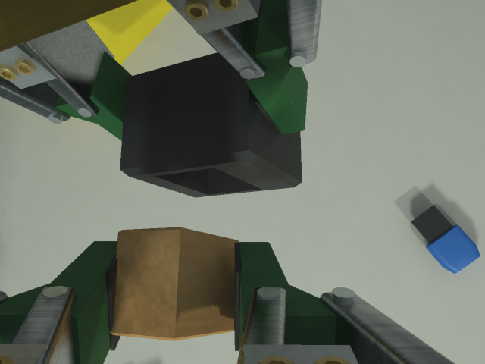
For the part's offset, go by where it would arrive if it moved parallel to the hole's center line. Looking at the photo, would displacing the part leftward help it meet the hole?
No
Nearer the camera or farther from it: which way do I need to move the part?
Farther from it.
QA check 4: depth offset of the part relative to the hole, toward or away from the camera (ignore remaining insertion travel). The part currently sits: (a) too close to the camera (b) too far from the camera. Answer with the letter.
a
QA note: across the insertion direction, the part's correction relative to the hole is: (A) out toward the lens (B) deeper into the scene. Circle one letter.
B
